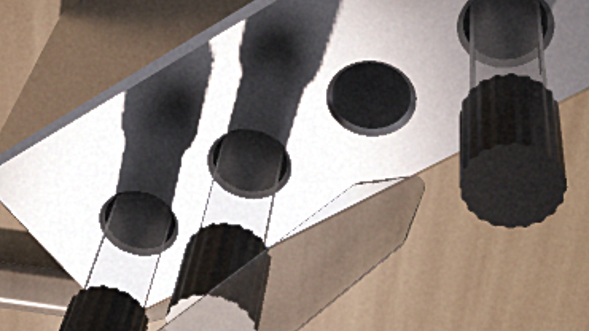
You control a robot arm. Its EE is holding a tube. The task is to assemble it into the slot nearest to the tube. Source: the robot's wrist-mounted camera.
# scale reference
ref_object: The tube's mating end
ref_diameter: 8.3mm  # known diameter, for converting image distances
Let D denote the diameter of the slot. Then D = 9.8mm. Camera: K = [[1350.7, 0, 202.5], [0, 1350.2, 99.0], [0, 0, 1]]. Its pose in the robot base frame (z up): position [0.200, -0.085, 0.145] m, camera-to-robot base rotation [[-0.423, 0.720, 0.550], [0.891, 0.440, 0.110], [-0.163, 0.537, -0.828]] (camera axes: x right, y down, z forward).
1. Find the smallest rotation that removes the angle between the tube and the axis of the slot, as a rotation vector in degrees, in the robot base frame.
[-30, -16, 0]
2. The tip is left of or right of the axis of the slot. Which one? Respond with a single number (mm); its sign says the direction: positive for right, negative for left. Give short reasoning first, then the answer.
Tip at [417, 183], slot at [370, 99]
Gap along the axis ≈ 21.0 mm
Pushed straight in, it lands at [423, 81]
Its miss has a component of 50.5 px right
Scale that way ≈ 8.24 px/mm
Offset = 50.5 / 8.24 = 6.1 mm
Answer: +6.1
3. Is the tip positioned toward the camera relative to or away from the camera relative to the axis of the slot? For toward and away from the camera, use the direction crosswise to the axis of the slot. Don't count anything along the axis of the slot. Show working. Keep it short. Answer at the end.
Tip at [417, 183], slot at [370, 99]
Gap along the axis ≈ 21.0 mm
Pushed straight in, it lands at [423, 81]
Its miss has a component of 21.6 px toward the camera
Scale that way ≈ 6.9 px/mm
Offset = 21.6 / 6.9 = 3.1 mm
Answer: Toward
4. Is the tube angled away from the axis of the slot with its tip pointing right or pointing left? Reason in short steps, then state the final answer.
Tip at [417, 183]
20 mm back along its center line: [299, 276]
If it were straight, that would be at [411, 305]
The difference has a component of 114.4 px left
At about 10.26 px/mm, that's 114.4 / 10.26 = 11.2 mm
Its tail end leans asin(11.2 / 20) = 34° that way, so its tip points right
Answer: Right
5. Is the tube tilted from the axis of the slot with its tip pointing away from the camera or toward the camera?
Toward
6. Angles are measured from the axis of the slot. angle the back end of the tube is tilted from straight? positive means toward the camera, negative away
-2°
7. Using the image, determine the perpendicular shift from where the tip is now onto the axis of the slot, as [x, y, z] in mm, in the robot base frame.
[5.5, -4.2, 0.0]
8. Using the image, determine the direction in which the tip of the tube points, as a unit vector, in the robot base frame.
[-0.27, 0.49, -0.83]
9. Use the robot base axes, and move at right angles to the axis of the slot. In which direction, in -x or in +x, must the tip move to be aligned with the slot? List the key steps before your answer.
Move right ≈ -6.1 mm, along [-0.44, 0.90, 0.00]
Move away from the camera ≈ 3.1 mm, along [0.90, 0.44, 0.00]
x: -6.1 × -0.44 + 3.1 × 0.9 = 5.5 mm
Answer: +x
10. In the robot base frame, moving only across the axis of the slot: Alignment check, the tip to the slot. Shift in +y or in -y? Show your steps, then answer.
Move right ≈ -6.1 mm, along [-0.44, 0.90, 0.00]
Move away from the camera ≈ 3.1 mm, along [0.90, 0.44, 0.00]
y: -6.1 × 0.9 + 3.1 × 0.44 = -4.1 mm
Answer: -y
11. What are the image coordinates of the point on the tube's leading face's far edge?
[416, 191]
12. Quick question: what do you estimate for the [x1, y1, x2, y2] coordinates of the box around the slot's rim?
[331, 65, 410, 131]
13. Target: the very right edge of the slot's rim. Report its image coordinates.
[410, 102]
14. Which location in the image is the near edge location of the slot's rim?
[373, 65]
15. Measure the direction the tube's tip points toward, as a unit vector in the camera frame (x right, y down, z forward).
[0.68, -0.43, 0.59]
